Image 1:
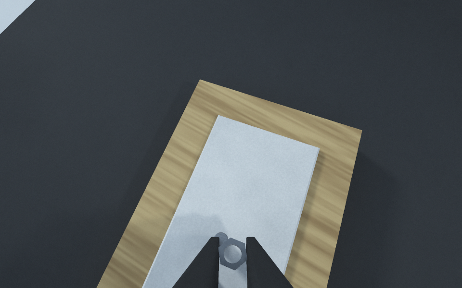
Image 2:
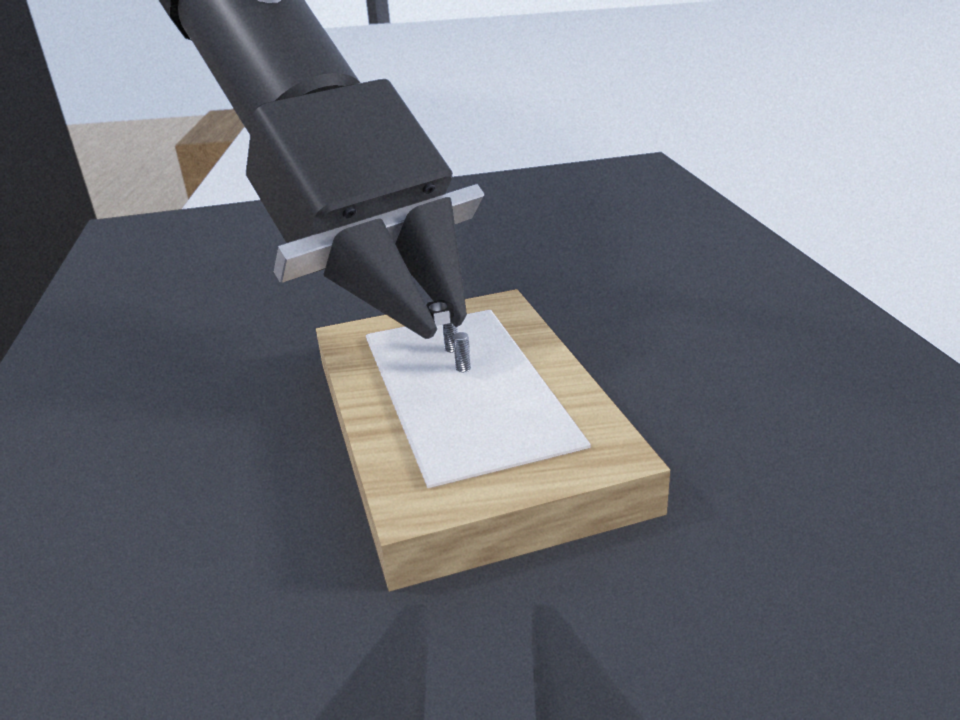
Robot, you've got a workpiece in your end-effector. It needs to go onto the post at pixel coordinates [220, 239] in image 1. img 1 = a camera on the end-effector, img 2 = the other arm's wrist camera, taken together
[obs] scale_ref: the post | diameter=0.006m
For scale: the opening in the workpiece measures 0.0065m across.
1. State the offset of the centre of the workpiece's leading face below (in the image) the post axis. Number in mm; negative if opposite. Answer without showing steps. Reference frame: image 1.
5.9

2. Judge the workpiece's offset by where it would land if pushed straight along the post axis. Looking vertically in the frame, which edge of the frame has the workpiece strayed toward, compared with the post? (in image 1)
The bottom edge

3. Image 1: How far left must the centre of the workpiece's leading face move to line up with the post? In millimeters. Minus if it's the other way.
4.8

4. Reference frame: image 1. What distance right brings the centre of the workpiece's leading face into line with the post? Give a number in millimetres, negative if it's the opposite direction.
-4.8

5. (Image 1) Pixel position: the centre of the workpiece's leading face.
(232, 254)

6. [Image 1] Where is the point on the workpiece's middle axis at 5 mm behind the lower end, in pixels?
(232, 253)

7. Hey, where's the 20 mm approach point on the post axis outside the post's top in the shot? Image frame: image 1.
(218, 233)

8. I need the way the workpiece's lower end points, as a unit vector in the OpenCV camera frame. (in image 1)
[0.00, 0.40, 0.92]

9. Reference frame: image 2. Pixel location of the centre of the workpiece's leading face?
(439, 319)

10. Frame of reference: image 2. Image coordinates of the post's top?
(460, 335)

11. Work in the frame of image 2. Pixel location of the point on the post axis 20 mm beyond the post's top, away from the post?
(456, 286)

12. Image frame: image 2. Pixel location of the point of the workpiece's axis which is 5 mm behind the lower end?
(438, 306)

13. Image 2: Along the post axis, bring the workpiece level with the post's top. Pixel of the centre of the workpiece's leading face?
(440, 334)

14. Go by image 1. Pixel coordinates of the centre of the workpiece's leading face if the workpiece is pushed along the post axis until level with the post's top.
(232, 255)

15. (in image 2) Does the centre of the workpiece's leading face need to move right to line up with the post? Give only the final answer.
yes

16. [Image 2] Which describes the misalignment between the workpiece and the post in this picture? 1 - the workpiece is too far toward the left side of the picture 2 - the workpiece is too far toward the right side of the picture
1
